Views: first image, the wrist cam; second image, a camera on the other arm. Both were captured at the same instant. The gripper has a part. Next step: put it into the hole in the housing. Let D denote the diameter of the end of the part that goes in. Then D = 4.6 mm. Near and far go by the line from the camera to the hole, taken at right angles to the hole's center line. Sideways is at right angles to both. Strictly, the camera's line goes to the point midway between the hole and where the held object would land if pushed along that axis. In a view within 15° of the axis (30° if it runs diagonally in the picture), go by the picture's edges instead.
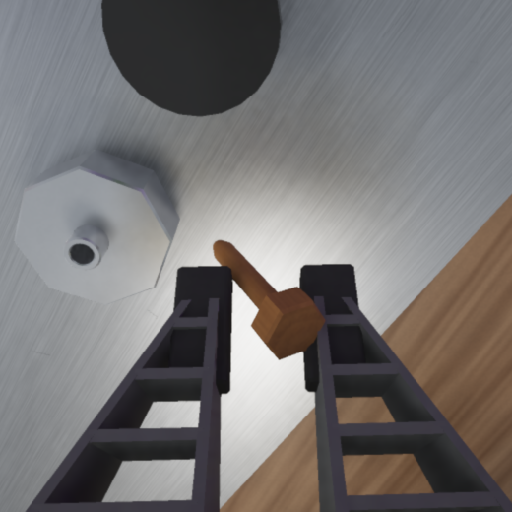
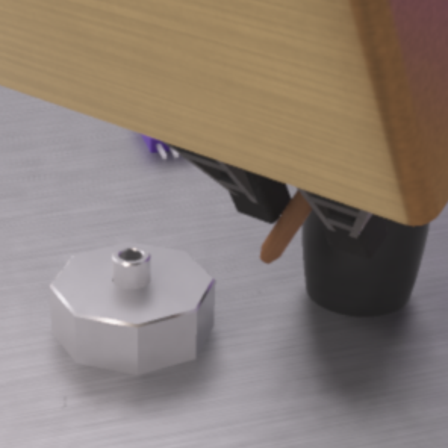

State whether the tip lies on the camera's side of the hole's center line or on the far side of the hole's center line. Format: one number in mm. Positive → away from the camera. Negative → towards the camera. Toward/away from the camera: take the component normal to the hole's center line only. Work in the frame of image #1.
-19.7
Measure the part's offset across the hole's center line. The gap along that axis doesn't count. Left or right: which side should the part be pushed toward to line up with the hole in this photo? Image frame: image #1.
left
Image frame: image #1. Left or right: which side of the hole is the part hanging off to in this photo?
right
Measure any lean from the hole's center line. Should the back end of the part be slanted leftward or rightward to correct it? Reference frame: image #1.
It should be slanted leftward.
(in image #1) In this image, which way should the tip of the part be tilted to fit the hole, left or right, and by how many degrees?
Right, 25 degrees
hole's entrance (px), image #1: (81, 254)
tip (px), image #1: (218, 245)
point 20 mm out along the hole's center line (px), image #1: (47, 307)
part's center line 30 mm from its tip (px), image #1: (291, 326)
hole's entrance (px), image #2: (131, 254)
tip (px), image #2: (266, 258)
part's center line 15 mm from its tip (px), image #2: (297, 211)
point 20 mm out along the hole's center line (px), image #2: (130, 173)
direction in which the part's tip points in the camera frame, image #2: [-0.30, 0.56, 0.77]
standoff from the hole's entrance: 8.0 mm
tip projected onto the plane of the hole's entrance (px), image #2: (264, 291)
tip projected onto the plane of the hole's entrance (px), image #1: (221, 228)
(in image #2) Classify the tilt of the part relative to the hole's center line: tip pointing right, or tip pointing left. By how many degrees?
left, 21°
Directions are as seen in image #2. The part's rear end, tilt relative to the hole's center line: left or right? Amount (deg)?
right, 21°
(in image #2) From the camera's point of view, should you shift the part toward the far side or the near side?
The far side
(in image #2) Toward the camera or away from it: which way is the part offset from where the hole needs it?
Toward
